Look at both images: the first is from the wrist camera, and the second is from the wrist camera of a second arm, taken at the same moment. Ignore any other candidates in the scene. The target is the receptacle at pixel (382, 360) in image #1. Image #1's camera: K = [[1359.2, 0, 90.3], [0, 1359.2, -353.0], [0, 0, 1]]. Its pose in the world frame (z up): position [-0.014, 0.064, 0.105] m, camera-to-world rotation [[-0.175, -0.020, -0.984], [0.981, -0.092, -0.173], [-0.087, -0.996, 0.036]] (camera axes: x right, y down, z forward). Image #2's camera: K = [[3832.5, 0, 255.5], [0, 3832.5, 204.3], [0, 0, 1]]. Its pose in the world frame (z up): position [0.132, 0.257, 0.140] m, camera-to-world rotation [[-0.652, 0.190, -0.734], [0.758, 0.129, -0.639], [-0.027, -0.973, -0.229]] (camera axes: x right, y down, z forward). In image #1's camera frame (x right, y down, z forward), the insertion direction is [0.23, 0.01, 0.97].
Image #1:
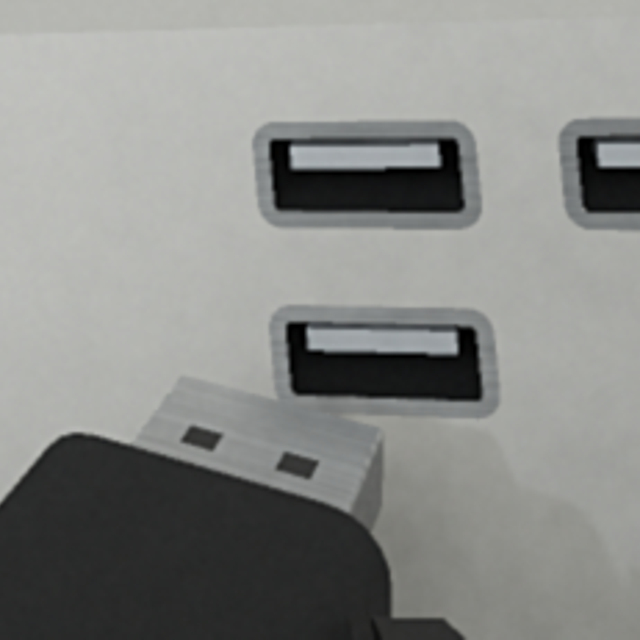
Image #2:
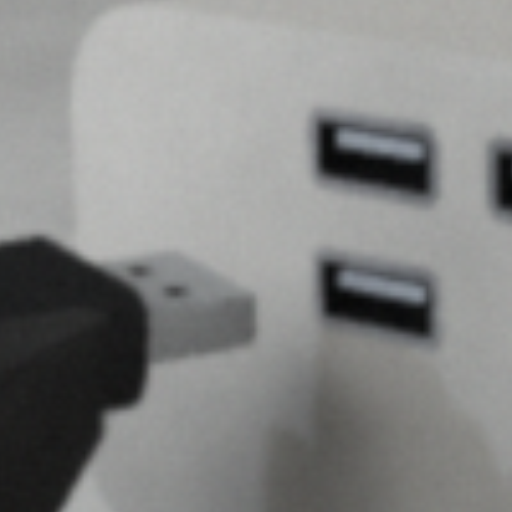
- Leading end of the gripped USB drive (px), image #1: (278, 437)
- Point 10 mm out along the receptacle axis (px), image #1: (378, 445)
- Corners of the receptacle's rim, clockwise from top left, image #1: (284, 320), (476, 324), (484, 402), (290, 395)
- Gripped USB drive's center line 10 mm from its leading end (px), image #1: (220, 541)
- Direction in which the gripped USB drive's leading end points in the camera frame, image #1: [0.42, 0.01, 0.91]
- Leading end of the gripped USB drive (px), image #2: (215, 296)
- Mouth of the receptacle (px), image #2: (376, 298)
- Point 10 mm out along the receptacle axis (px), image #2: (292, 323)
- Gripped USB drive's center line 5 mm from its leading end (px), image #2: (164, 305)
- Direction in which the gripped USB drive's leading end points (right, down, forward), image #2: [0.82, -0.14, 0.55]
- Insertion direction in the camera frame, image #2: [0.70, -0.18, 0.69]
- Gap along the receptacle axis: 13.5 mm
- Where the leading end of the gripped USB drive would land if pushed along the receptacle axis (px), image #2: (329, 264)
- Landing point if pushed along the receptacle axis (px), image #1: (299, 325)

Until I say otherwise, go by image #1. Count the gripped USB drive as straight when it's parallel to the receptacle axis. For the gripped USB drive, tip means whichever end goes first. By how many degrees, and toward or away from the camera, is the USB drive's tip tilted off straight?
2 degrees, toward the camera.

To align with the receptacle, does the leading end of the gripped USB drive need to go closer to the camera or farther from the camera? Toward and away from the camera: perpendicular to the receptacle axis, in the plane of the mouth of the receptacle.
Farther

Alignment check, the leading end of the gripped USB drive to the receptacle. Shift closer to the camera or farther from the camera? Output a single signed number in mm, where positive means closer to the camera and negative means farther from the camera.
-1.0

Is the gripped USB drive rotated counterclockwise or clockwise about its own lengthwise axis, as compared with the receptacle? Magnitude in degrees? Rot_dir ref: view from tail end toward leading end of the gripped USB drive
7° clockwise

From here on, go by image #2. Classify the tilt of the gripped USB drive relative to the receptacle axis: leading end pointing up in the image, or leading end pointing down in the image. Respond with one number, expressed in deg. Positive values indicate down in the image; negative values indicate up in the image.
4

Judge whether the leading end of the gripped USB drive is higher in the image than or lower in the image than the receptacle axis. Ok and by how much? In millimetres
3.9 mm higher

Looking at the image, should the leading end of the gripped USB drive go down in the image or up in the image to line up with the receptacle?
Down
